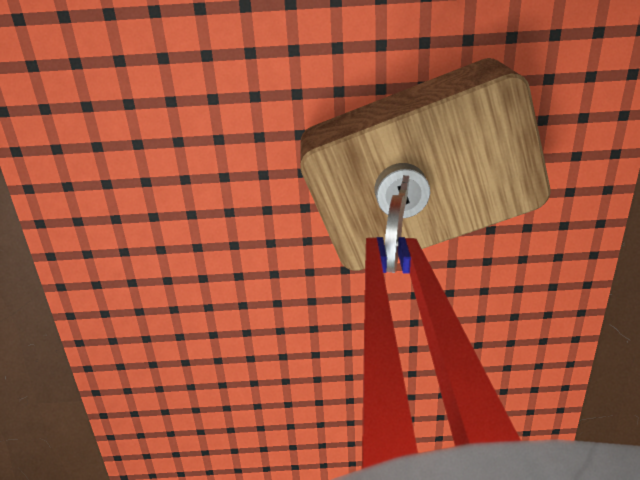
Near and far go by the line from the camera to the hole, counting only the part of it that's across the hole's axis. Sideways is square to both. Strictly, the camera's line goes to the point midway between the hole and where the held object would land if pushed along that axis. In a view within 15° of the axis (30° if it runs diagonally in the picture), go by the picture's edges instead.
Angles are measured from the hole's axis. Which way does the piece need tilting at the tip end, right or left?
Left
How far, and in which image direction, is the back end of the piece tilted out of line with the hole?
15° to the left
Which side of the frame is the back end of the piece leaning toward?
Left
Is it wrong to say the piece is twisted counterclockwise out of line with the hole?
Yes
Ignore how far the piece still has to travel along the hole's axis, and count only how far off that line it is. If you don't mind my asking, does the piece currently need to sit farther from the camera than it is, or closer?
farther
